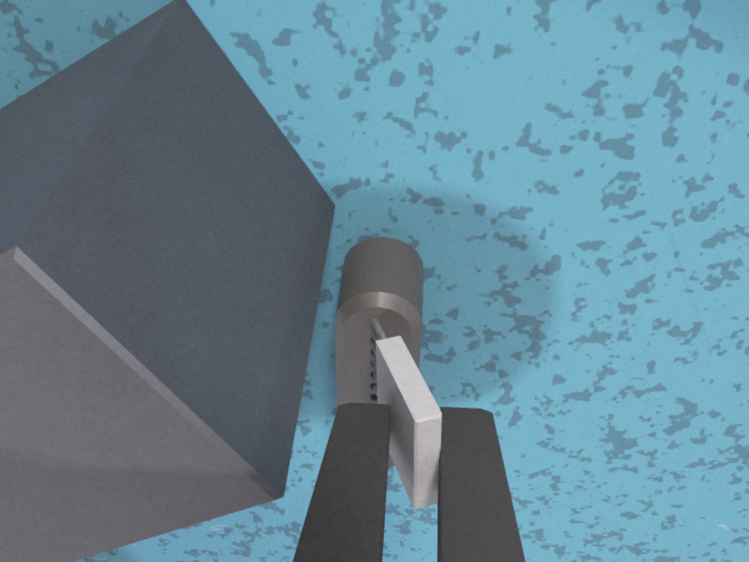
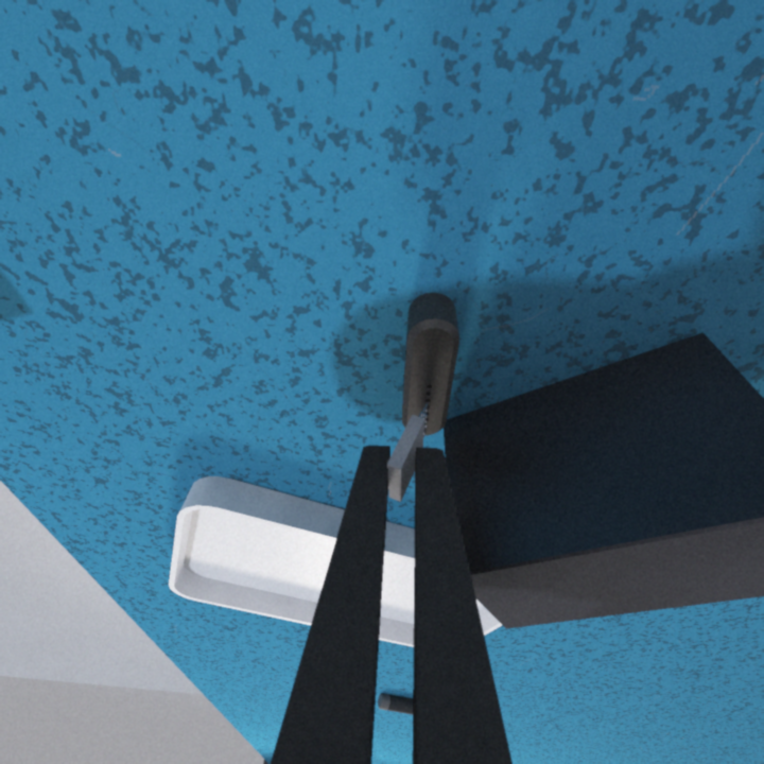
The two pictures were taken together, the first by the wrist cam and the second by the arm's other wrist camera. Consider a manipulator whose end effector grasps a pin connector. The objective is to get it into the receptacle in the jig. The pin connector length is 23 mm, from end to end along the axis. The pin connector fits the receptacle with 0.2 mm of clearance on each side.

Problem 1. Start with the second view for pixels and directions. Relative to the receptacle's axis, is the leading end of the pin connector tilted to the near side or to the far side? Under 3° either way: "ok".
near side

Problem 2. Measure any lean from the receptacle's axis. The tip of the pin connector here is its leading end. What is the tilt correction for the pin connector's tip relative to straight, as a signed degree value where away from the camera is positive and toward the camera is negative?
+5°

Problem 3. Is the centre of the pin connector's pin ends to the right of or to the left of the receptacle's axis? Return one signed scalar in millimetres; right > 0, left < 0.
-0.5

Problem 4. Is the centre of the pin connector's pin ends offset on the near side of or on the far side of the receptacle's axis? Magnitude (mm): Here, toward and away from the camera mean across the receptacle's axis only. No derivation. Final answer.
far side, 4.3 mm

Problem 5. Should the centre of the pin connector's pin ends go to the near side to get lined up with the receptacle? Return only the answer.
yes

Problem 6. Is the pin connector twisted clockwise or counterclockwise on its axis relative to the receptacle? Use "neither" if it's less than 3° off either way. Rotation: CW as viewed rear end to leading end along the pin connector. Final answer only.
neither

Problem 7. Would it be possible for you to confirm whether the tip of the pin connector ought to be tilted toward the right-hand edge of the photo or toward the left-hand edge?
It ought to be tilted toward the left-hand edge.

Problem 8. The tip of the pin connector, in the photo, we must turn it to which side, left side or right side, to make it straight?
left
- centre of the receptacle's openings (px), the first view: [374, 370]
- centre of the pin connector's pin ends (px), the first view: [375, 354]
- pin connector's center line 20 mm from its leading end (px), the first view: [420, 449]
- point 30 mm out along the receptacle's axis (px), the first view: [359, 546]
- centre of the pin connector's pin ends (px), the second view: [425, 417]
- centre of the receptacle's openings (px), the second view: [427, 404]
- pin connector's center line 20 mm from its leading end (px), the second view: [398, 475]
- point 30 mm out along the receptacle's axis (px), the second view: [429, 497]
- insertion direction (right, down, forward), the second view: [0.07, -0.66, 0.75]
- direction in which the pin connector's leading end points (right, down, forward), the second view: [0.41, -0.68, 0.61]
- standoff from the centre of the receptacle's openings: 1.0 mm
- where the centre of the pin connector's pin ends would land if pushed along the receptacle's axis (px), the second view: [425, 415]
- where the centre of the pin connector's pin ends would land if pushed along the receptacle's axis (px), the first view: [375, 350]

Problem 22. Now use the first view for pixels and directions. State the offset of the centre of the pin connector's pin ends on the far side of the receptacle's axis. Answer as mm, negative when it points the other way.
-4.4

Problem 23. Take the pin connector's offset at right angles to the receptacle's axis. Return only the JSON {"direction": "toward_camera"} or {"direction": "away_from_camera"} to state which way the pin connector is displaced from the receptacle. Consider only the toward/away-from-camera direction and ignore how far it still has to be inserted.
{"direction": "toward_camera"}
